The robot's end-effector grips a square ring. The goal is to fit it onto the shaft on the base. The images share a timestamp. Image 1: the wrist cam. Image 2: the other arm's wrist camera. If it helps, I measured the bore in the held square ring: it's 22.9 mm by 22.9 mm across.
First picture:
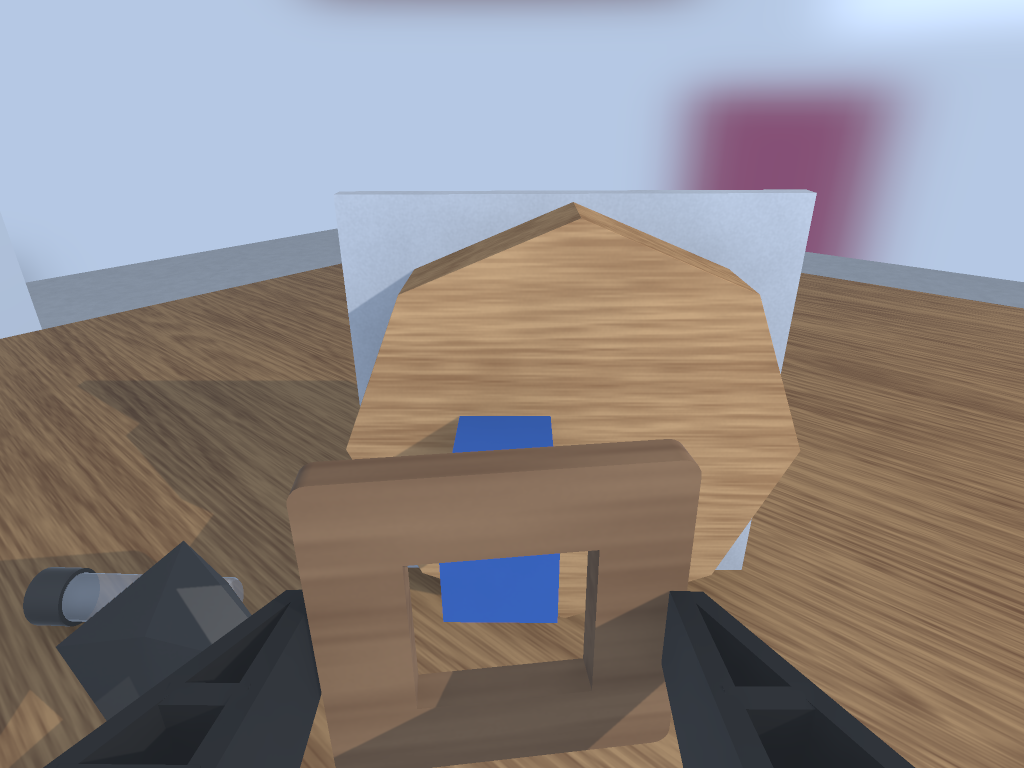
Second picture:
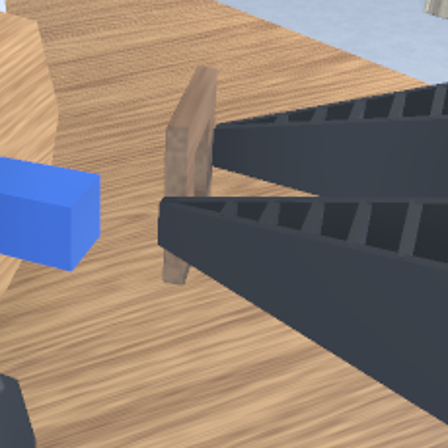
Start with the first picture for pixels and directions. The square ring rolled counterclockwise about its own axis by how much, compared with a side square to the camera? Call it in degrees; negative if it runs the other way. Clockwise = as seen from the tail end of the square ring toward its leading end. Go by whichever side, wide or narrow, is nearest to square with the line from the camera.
-5

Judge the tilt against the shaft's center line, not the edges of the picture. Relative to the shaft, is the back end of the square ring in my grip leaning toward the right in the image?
Yes

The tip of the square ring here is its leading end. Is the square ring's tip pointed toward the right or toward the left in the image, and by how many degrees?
Toward the left, 7°

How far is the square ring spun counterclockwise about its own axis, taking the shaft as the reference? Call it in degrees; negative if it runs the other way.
0

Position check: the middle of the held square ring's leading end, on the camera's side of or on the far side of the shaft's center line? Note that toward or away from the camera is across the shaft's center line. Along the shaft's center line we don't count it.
Camera's side

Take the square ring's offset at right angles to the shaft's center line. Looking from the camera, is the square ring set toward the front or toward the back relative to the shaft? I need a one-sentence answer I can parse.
It is set toward the front.

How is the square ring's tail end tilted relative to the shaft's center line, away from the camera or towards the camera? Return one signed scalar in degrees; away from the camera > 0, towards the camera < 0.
-2

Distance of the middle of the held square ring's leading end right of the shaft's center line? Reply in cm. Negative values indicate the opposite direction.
0.03

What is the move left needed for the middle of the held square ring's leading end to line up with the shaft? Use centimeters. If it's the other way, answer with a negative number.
0.03
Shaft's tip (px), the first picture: [499, 578]
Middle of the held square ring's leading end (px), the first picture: [500, 601]
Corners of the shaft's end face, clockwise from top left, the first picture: [436, 530], [560, 531], [557, 623], [443, 622]
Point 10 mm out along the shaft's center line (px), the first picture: [497, 619]
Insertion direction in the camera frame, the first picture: [0.02, -0.42, 0.91]
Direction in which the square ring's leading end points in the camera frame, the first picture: [-0.11, -0.39, 0.92]
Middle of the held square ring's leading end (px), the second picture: [180, 172]
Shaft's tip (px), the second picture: [86, 222]
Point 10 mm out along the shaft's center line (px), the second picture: [117, 229]
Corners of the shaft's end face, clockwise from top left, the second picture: [100, 174], [100, 236], [71, 271], [70, 207]
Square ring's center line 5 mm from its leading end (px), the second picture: [199, 173]
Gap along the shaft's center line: 2.78 cm
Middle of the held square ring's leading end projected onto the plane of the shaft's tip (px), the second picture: [88, 156]
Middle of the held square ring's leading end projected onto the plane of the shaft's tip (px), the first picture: [505, 481]

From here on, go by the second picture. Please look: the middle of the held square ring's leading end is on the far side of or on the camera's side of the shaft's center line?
Camera's side
